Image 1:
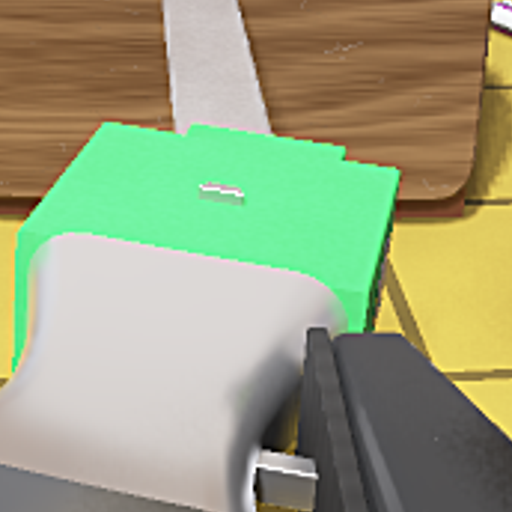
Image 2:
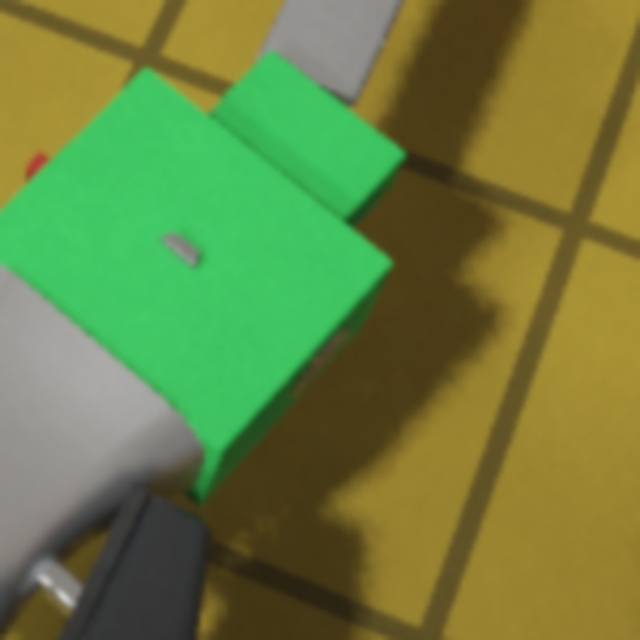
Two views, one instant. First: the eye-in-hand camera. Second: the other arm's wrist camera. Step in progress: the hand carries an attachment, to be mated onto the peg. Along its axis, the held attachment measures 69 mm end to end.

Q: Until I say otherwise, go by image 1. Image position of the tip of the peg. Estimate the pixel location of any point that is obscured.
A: [227, 158]
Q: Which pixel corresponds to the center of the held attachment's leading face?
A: [265, 167]
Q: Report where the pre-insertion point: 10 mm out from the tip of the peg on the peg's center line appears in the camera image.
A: [235, 199]
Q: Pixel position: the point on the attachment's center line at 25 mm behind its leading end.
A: [213, 276]
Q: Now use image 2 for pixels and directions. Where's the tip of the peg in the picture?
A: [304, 84]
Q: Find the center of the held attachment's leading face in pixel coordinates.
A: [331, 117]
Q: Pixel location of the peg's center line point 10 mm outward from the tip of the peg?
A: [266, 164]
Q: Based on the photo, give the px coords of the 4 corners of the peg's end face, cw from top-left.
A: [256, 58], [356, 100], [353, 109], [253, 68]
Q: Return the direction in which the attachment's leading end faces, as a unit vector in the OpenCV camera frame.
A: [0.66, -0.64, 0.38]
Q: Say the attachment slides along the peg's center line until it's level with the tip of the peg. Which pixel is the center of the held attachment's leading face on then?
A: [341, 97]
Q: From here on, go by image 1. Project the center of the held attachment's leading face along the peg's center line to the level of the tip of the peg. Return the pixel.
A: [263, 157]
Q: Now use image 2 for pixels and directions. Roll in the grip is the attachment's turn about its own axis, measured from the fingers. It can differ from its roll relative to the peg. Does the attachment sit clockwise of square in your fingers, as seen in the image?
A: Yes
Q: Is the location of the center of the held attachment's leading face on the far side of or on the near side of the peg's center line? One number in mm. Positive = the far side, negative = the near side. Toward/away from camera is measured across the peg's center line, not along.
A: -0.5
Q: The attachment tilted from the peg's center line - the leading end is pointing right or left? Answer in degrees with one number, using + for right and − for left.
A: 17
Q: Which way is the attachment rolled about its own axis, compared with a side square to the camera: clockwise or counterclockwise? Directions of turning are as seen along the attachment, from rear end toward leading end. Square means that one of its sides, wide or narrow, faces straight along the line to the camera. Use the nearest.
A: Counterclockwise
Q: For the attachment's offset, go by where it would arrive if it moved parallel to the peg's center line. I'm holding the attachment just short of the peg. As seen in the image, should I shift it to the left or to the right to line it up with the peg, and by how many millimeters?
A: To the left, 3.8 mm
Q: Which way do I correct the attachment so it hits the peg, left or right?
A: left
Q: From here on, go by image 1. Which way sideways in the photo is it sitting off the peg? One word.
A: right
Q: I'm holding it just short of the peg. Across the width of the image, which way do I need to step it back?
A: To the left.
